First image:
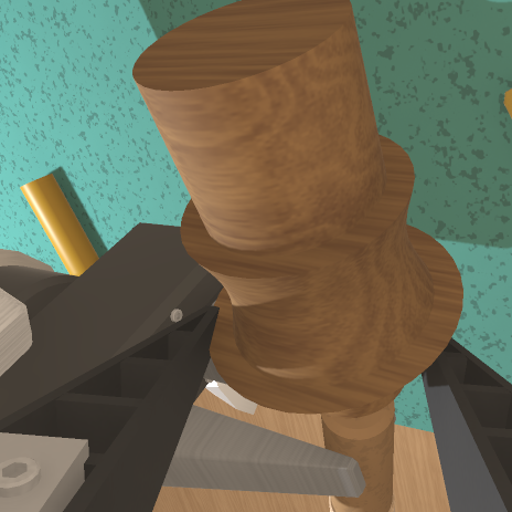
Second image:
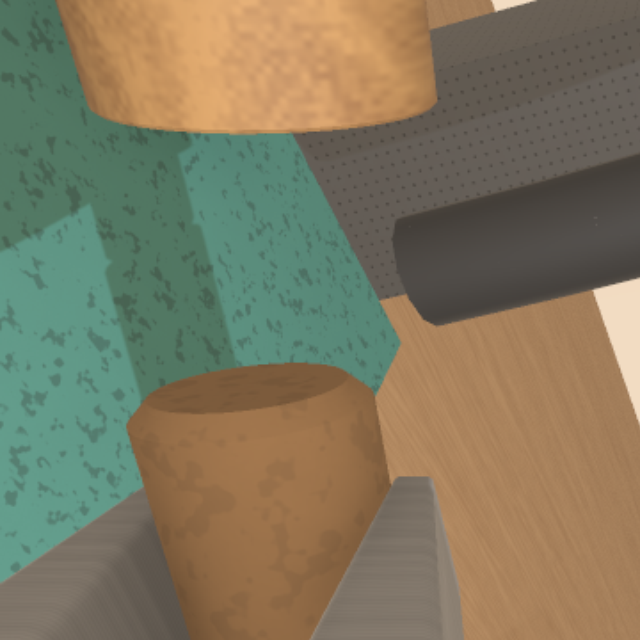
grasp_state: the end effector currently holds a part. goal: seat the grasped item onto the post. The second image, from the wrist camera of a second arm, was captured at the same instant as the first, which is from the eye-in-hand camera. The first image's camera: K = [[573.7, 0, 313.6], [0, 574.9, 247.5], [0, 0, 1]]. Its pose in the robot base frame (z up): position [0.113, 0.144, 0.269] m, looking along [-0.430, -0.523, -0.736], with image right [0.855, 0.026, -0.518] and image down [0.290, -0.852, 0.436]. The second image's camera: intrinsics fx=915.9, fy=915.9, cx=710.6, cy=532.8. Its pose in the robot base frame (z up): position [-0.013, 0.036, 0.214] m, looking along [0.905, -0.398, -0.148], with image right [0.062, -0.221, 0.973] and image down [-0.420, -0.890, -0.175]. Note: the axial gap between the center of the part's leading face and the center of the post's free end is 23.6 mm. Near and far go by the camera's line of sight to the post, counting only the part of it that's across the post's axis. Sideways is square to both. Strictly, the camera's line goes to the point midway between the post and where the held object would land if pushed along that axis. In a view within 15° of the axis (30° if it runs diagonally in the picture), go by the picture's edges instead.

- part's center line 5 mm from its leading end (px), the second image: [259, 35]
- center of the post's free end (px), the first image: [357, 401]
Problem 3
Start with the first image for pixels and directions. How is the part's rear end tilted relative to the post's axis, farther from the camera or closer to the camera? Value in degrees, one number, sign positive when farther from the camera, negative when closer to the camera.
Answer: 1
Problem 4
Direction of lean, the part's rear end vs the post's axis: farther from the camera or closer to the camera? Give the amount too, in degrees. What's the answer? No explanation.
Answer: farther, 1°
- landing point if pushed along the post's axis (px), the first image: [357, 423]
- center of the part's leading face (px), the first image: [354, 370]
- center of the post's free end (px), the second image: [250, 386]
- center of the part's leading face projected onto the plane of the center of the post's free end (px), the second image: [328, 376]
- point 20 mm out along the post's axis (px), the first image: [354, 357]
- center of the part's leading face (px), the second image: [273, 102]
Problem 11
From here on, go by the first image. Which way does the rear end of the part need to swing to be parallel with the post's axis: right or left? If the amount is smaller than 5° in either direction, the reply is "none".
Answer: right
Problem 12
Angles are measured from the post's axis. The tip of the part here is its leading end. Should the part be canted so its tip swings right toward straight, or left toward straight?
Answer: Left
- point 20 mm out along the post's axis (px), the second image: [194, 151]
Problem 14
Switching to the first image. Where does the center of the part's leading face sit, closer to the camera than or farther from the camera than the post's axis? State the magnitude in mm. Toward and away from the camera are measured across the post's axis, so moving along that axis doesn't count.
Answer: closer, 6.8 mm
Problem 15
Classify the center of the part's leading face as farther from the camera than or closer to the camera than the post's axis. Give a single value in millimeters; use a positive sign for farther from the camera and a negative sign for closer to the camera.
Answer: -6.8
